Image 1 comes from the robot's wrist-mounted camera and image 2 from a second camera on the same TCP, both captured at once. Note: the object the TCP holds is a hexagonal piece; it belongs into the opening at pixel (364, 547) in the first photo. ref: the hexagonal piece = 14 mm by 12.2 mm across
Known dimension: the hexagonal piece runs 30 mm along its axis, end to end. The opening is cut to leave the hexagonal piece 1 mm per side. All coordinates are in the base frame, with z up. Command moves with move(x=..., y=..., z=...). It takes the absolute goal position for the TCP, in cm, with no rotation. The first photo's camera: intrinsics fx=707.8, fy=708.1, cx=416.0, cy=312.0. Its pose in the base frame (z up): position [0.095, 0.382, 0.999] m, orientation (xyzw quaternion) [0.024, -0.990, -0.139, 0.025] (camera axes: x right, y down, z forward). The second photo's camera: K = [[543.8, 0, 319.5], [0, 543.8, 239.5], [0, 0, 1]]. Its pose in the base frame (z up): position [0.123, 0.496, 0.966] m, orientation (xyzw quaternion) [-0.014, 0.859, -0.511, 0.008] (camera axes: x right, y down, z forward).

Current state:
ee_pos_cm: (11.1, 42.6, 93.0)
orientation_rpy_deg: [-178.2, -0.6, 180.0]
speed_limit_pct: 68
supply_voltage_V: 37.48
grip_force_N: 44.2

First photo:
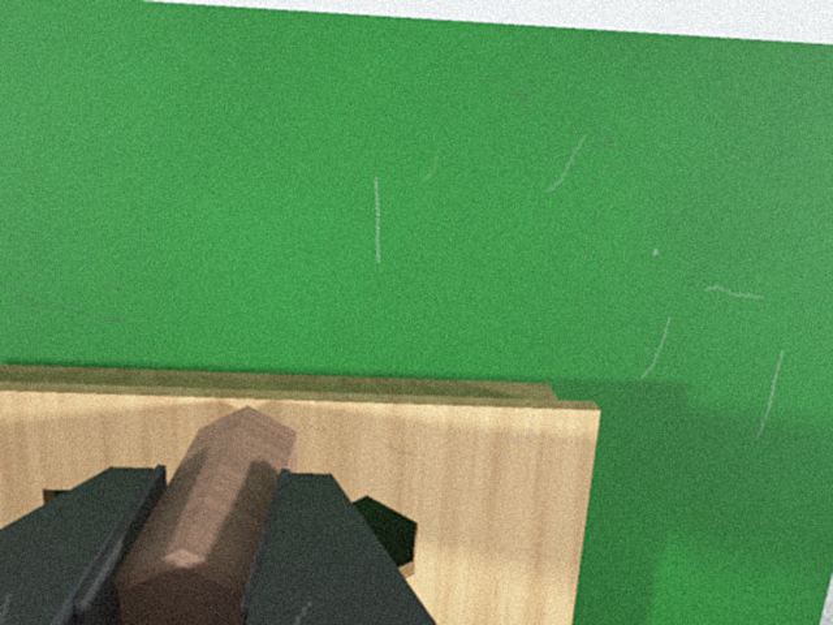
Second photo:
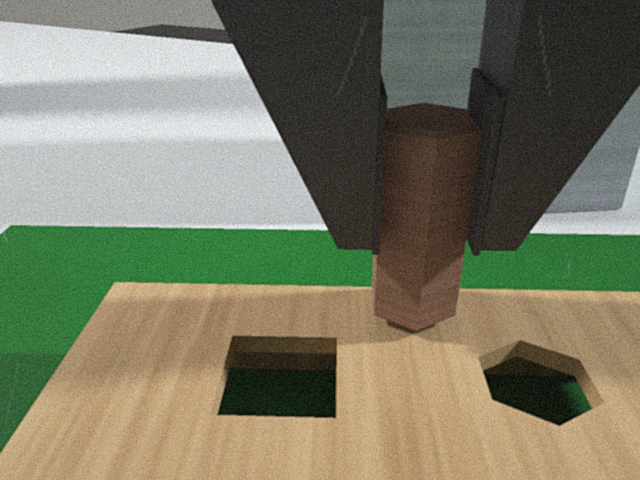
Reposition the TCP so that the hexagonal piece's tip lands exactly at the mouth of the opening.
move(x=9.6, y=44.1, z=92.9)
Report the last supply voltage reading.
37.48 V
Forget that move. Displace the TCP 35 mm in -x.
move(x=7.6, y=42.6, z=93.0)
